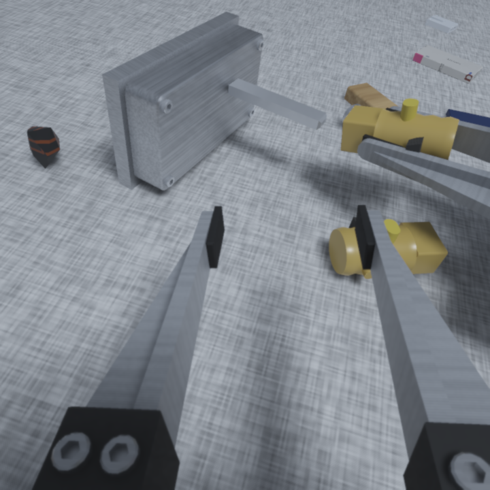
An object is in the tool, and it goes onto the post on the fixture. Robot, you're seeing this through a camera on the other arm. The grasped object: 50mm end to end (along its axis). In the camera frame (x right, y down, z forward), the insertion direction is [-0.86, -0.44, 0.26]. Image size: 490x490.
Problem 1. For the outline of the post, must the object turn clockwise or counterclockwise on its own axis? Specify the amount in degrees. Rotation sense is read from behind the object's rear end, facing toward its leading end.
Counterclockwise, 3°
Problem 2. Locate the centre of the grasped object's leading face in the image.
[347, 127]
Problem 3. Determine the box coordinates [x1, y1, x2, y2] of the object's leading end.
[340, 104, 355, 151]
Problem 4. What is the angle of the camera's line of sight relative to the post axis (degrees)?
78°
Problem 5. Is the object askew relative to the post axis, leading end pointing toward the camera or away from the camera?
Away
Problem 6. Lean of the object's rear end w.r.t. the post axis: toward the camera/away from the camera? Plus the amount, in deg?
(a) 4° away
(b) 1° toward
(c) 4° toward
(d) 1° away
c
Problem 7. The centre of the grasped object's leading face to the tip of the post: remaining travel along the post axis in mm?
12.9 mm
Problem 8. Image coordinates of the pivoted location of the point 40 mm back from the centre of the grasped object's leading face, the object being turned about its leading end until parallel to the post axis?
[423, 157]
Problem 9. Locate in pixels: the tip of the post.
[323, 122]
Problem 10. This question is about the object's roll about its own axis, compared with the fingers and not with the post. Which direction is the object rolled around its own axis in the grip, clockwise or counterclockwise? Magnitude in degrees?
Clockwise, 6°
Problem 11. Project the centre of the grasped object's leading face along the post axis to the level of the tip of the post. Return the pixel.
[324, 118]
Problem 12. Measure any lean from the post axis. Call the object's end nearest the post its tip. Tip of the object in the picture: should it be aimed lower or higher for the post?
higher
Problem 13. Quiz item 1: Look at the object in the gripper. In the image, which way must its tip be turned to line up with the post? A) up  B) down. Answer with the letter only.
A
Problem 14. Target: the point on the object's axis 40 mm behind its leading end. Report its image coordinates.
[430, 139]
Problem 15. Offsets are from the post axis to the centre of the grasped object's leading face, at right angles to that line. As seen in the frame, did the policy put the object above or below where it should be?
Above
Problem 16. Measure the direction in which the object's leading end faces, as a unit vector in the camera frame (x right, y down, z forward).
[-0.89, -0.24, 0.39]
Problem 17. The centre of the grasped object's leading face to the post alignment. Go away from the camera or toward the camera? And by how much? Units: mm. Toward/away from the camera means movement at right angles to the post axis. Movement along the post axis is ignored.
Unclear from this view: probably between 9.0 mm toward and 2.0 mm away. I'd look again from closer, or from another side.
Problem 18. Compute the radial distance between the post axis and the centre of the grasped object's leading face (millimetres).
2.0 mm
